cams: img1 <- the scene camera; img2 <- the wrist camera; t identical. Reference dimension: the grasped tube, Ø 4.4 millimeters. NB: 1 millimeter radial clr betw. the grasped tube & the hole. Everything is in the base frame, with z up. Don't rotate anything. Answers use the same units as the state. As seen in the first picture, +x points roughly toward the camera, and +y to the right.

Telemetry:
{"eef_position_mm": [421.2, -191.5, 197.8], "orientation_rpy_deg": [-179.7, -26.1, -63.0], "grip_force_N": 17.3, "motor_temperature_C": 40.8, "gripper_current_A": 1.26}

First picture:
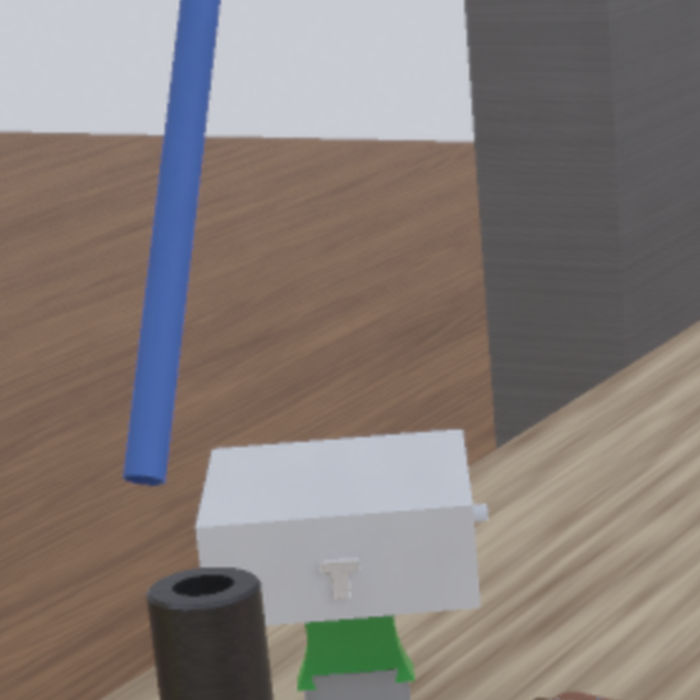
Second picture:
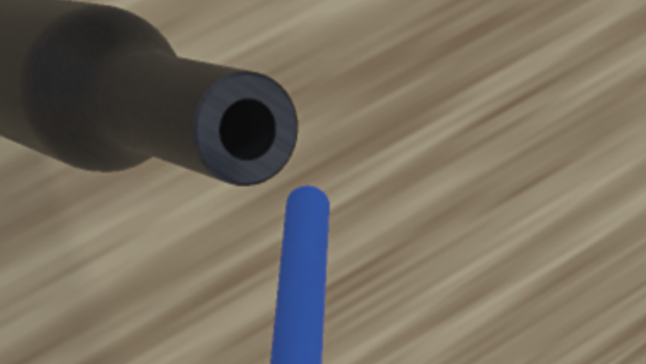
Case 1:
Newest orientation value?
[-179.7, -26.1, -63.0]
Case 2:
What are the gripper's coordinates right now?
[421.2, -191.5, 197.8]
